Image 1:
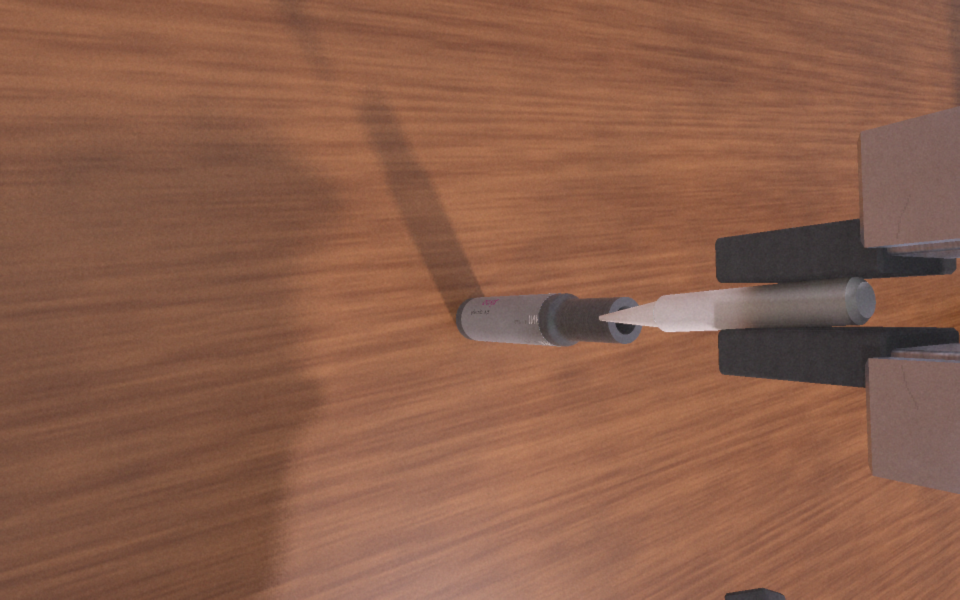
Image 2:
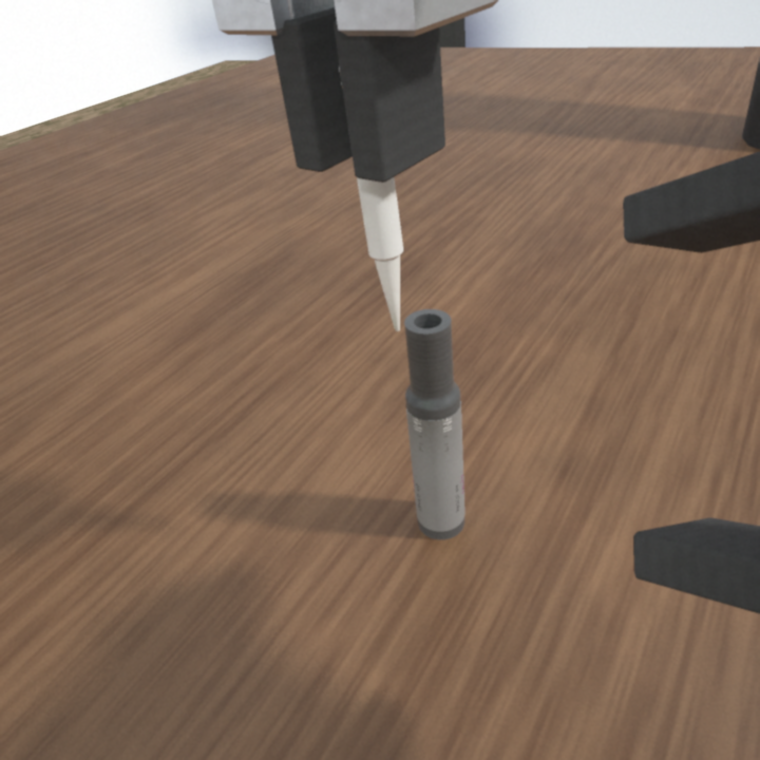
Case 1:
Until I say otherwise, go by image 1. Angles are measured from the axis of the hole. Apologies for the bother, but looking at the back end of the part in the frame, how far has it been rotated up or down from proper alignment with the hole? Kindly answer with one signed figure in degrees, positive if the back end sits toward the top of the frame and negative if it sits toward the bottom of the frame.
+2.8°

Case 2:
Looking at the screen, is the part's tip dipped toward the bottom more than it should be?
Yes

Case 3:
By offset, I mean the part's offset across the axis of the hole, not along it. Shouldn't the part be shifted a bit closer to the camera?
No

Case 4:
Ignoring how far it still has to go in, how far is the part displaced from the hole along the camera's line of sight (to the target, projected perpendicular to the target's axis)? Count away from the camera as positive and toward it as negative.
-10.7 mm

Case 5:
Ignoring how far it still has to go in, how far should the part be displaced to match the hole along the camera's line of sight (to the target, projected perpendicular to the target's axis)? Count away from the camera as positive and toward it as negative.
+10.7 mm
